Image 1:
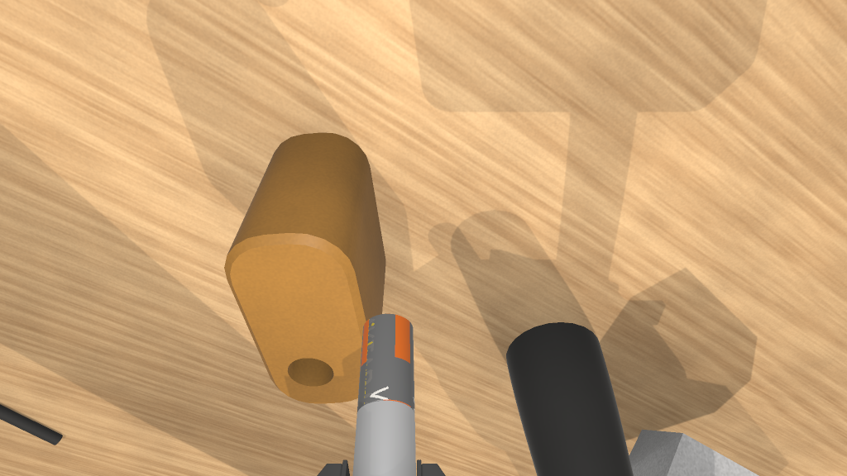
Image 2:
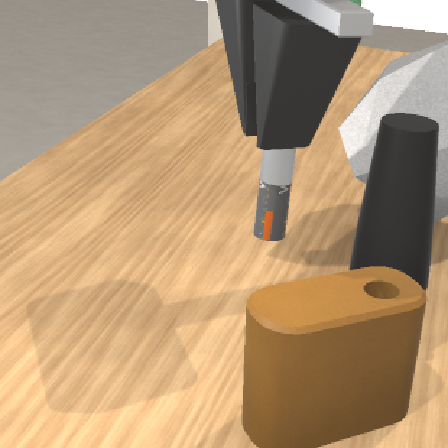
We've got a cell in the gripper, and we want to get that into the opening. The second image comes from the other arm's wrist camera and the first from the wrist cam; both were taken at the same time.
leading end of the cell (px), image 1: (388, 328)
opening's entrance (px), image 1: (310, 372)
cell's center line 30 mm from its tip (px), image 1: (384, 473)
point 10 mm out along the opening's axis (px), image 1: (304, 404)
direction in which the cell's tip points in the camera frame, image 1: [-0.02, -0.68, 0.73]
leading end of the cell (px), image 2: (269, 235)
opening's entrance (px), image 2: (381, 289)
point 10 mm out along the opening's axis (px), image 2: (385, 263)
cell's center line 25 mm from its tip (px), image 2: (277, 163)
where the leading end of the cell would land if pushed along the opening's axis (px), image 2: (267, 270)
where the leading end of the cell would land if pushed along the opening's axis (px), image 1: (390, 285)
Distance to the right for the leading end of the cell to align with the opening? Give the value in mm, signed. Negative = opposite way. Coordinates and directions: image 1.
-16.6
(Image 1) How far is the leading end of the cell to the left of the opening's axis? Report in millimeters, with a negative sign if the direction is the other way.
-16.6
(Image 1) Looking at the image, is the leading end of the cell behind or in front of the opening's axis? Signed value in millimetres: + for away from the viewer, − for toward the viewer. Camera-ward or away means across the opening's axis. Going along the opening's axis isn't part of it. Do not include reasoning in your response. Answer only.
-36.0
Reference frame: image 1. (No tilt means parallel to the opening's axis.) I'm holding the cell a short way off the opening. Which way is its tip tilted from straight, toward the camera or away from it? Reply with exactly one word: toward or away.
toward
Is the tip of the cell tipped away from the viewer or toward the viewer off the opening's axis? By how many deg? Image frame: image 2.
toward, 3.0°
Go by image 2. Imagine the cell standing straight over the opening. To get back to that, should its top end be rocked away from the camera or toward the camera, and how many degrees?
Toward the camera, 3.0 degrees.
